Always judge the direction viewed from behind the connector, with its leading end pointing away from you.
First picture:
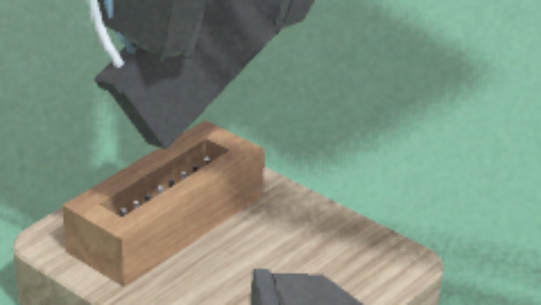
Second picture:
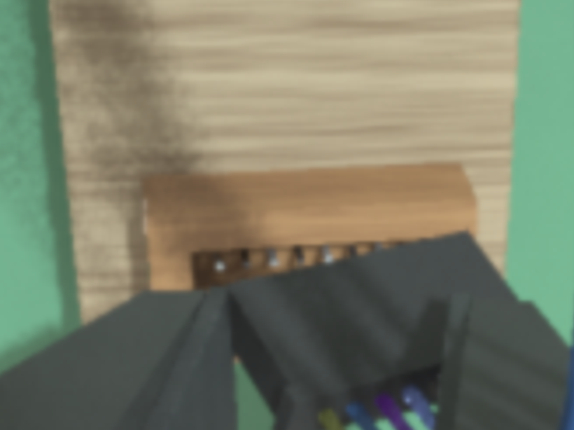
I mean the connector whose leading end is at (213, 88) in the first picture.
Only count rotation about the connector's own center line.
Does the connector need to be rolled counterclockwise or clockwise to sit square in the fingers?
counterclockwise
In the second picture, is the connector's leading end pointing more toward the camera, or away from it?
away
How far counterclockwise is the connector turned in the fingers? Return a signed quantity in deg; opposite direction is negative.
-20
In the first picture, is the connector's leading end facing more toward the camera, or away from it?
away
